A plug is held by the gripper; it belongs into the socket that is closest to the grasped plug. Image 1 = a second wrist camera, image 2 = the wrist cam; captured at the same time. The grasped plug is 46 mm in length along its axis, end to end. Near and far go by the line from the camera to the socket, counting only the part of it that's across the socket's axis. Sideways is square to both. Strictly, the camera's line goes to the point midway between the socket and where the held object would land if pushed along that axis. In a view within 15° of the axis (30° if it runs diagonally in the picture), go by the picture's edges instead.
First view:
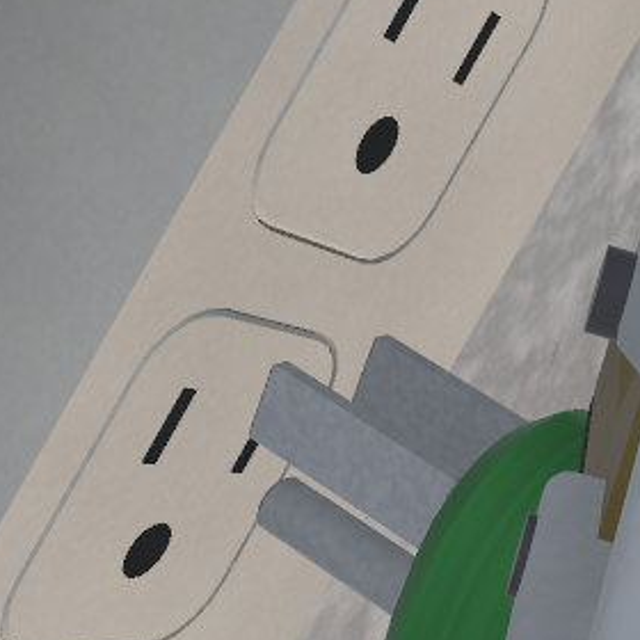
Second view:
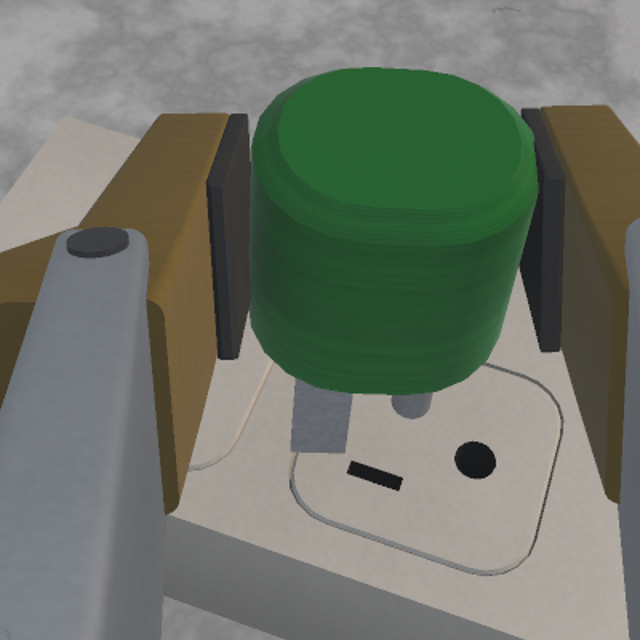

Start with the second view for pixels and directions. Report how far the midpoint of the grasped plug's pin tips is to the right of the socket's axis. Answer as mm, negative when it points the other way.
-9.1
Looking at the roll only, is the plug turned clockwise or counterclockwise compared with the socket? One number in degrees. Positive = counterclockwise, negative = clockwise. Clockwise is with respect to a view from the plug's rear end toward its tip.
19
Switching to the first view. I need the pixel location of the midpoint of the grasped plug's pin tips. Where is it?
[297, 437]
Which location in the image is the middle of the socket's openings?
[183, 487]
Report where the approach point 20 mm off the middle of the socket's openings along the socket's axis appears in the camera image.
[373, 617]
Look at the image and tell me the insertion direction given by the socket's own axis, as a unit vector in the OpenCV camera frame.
[-0.83, -0.48, 0.29]
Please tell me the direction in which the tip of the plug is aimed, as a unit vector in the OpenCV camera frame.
[-0.83, -0.48, 0.29]
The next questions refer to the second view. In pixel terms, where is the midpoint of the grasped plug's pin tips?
[361, 402]
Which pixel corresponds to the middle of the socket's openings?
[429, 445]
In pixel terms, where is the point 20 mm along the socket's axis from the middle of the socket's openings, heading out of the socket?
[450, 353]
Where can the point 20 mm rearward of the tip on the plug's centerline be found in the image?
[376, 302]
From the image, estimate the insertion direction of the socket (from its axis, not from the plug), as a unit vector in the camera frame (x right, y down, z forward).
[-0.10, 0.70, 0.71]
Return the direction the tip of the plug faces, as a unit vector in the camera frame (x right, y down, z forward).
[-0.10, 0.70, 0.71]
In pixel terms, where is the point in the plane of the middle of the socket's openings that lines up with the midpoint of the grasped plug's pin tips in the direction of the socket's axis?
[356, 435]
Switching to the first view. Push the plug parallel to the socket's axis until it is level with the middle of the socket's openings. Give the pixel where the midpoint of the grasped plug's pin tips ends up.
[224, 389]
